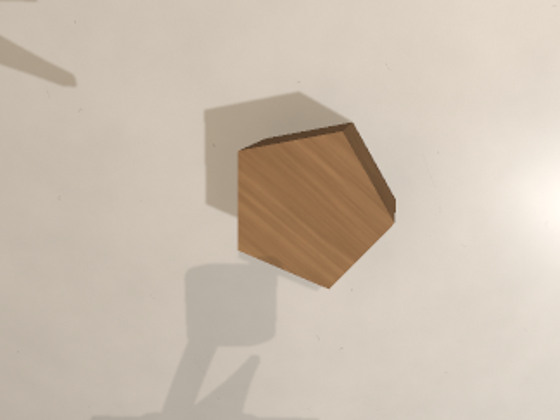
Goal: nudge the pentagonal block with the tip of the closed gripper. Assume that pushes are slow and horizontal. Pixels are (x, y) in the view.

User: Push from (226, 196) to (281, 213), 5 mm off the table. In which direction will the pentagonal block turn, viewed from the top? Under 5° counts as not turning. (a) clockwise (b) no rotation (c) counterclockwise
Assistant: c
